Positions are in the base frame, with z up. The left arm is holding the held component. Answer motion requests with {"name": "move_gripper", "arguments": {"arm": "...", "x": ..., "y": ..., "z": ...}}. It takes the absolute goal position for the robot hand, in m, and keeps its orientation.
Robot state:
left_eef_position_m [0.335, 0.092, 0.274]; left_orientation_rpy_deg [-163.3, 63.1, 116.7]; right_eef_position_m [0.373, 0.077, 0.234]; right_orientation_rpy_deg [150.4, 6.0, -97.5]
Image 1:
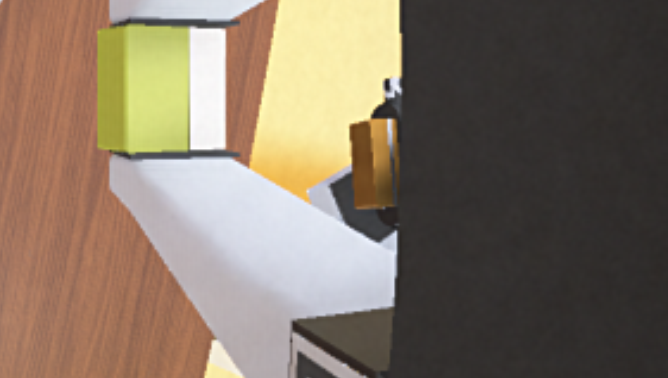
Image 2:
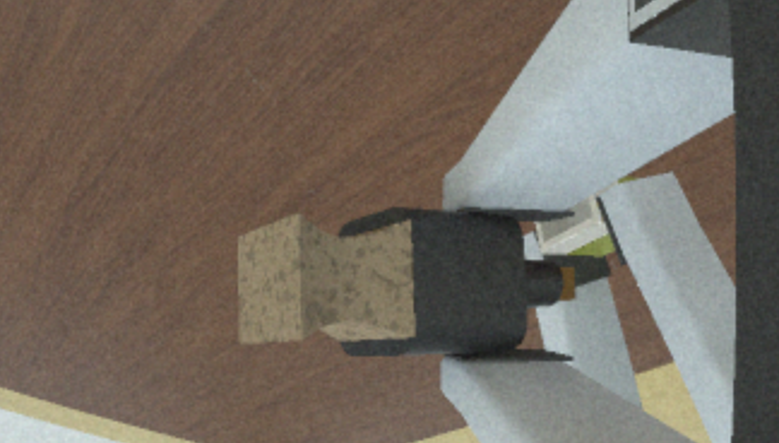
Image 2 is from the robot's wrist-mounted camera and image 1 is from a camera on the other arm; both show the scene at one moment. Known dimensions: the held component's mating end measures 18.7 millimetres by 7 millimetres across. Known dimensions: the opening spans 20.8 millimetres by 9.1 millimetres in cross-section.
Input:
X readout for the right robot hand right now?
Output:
0.373
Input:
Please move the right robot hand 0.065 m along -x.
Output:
{"name": "move_gripper", "arguments": {"arm": "right", "x": 0.308, "y": 0.077, "z": 0.234}}
